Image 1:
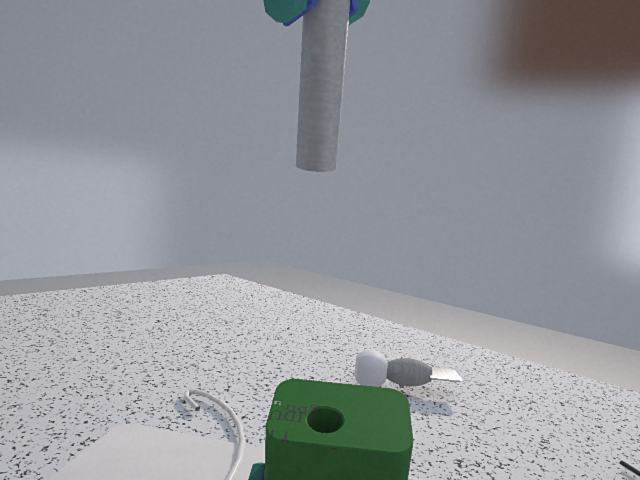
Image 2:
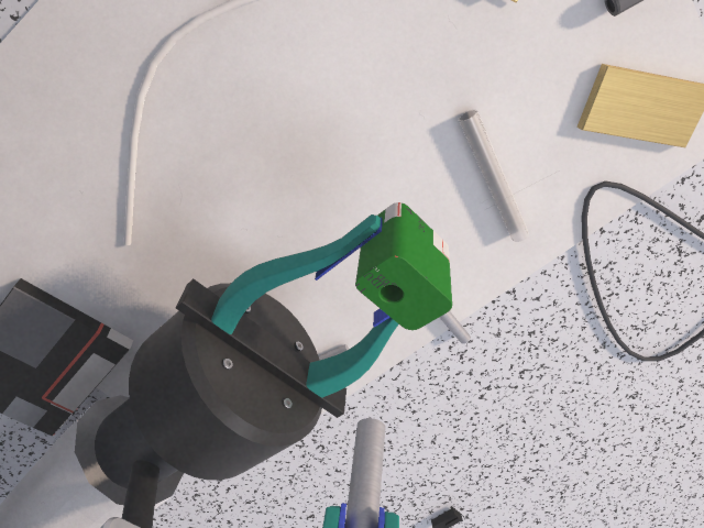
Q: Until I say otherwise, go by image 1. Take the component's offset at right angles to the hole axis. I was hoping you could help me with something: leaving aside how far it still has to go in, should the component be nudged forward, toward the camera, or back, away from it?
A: forward
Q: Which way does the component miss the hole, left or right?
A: left
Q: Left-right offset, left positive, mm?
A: 4.9 mm
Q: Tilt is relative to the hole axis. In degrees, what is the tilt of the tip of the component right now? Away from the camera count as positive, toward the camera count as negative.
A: +2°
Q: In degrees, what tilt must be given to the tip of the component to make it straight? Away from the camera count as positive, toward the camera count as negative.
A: -2°
